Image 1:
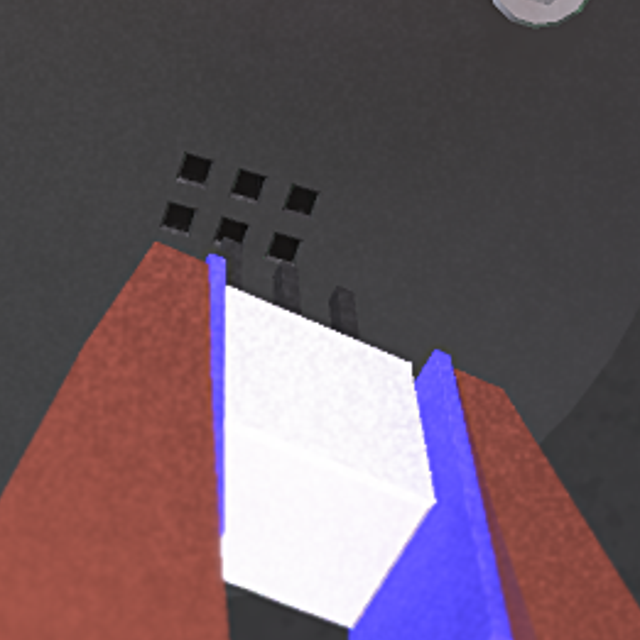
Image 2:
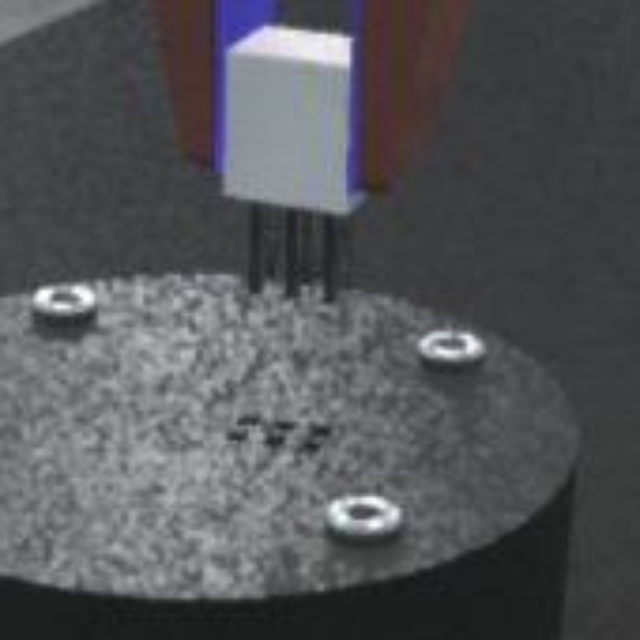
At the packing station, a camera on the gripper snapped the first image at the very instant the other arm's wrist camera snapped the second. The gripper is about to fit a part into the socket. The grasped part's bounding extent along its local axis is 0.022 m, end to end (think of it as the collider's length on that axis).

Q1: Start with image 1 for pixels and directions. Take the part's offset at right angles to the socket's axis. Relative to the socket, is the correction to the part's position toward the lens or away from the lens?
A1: Away from the lens
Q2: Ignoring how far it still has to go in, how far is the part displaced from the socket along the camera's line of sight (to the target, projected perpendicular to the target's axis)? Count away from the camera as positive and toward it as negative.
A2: -1.0 mm
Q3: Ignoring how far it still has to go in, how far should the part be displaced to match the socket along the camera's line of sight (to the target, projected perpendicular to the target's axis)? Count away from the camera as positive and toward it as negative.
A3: +1.0 mm
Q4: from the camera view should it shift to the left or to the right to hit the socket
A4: to the left
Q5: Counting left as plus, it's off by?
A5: -1.7 mm
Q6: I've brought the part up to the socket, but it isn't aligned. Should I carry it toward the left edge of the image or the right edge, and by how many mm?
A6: The left edge, 1.7 mm
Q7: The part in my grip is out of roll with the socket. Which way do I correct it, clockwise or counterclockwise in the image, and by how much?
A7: Counterclockwise, by 8°.
